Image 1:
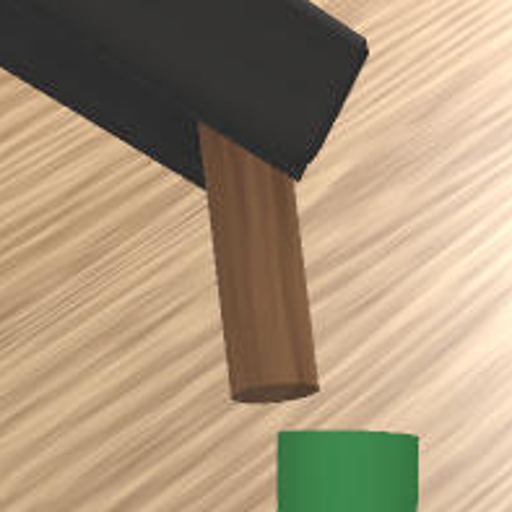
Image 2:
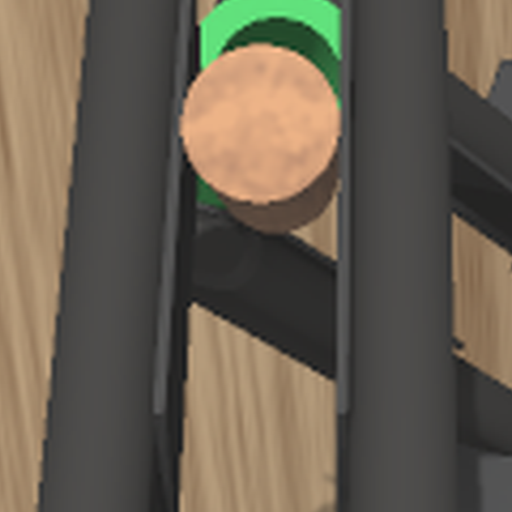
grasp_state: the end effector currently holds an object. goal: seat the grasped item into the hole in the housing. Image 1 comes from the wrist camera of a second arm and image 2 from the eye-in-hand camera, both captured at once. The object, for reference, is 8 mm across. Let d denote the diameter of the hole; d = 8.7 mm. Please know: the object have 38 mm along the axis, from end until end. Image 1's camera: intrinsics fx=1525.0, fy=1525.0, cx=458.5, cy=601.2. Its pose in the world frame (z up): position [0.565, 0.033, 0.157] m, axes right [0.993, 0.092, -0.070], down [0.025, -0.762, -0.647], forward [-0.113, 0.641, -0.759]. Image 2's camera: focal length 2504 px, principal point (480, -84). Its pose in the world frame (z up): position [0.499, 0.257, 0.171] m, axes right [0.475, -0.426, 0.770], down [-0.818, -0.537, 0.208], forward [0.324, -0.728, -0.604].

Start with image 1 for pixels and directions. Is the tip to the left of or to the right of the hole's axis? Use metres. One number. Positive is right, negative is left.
-0.0067

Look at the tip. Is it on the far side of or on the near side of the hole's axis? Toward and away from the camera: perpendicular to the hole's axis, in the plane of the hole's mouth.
Near side

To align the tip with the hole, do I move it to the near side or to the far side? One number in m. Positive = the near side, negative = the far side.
-0.0017

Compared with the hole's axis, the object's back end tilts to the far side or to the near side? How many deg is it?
Far side, 6°

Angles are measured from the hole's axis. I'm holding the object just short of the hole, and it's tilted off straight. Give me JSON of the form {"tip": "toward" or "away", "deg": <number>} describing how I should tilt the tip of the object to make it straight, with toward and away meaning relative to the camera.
{"tip": "away", "deg": 6}

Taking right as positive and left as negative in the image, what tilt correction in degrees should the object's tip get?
-8°

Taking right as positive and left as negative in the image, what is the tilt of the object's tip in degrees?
8°
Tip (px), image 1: (275, 393)
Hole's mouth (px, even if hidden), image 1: (348, 435)
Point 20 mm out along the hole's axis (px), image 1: (352, 216)
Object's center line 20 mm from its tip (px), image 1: (249, 178)
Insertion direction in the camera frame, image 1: [-0.02, 1.00, 0.03]
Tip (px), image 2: (277, 171)
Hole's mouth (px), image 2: (278, 79)
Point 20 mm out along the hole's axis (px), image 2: (319, 13)
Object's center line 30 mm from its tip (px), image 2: (264, 135)
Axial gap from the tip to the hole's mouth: 0.0034 m
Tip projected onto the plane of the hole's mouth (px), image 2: (271, 180)
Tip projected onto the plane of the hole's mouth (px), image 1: (274, 432)

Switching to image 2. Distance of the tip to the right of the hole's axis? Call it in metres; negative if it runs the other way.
-0.0003
